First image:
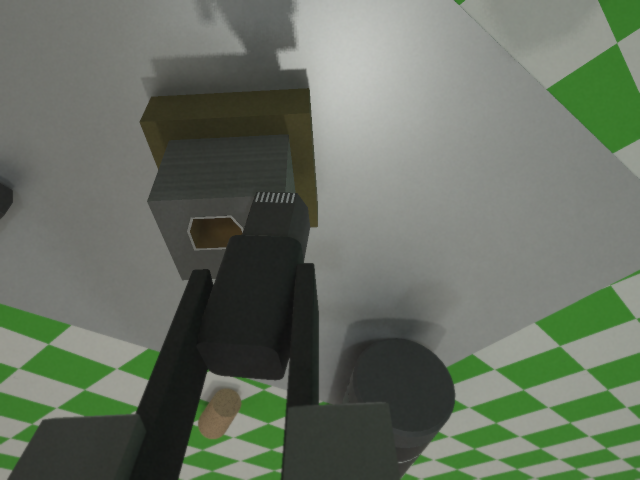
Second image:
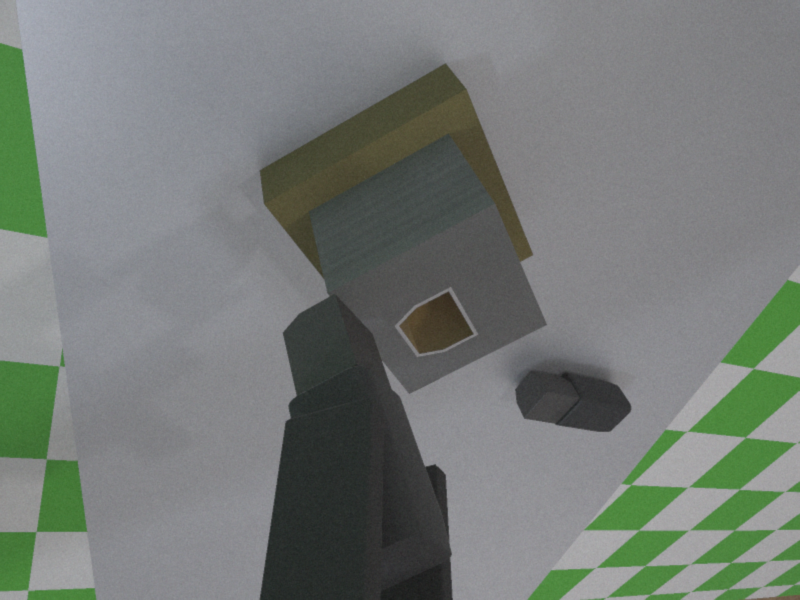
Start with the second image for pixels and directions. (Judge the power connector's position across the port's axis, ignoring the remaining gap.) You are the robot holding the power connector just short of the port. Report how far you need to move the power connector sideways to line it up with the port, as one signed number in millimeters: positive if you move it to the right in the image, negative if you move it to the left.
+21 mm
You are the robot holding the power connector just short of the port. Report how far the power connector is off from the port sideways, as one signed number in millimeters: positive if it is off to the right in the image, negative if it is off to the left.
-21 mm
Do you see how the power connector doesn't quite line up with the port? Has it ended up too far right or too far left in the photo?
It's ended up too far left.
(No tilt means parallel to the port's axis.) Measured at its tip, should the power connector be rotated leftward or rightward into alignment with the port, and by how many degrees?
Rightward, 2°
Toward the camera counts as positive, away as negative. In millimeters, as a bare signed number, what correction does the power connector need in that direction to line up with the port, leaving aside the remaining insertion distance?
-17
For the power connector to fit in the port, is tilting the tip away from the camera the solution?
Yes
